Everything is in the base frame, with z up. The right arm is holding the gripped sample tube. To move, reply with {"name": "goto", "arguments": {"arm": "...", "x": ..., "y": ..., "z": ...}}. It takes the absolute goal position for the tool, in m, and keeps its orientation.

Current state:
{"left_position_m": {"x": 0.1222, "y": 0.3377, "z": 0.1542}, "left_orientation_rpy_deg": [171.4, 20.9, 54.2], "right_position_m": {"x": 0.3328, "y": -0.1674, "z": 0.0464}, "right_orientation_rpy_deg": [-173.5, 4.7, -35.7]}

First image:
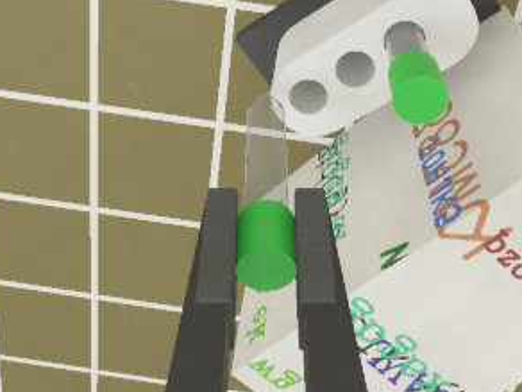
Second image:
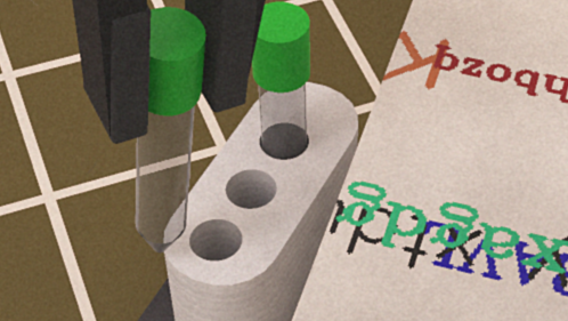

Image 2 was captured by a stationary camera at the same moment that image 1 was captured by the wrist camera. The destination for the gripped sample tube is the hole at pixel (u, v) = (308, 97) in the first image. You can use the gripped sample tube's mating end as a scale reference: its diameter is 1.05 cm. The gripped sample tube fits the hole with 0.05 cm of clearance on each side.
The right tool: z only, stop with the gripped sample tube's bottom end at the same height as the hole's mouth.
{"name": "goto", "arguments": {"arm": "right", "x": 0.3328, "y": -0.1674, "z": 0.0434}}
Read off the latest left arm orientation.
[171.4, 20.9, 54.2]
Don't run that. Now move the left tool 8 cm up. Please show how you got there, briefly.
Now at {"x": 0.1222, "y": 0.3377, "z": 0.1542}
Move by {"x": 0.0000, "y": 0.0000, "z": 0.0800}
x: 0.1222 + 0.0000 = 0.1222
y: 0.3377 + 0.0000 = 0.3377
z: 0.1542 + 0.0800 = 0.2342
Answer: {"name": "goto", "arguments": {"arm": "left", "x": 0.1222, "y": 0.3377, "z": 0.2342}}
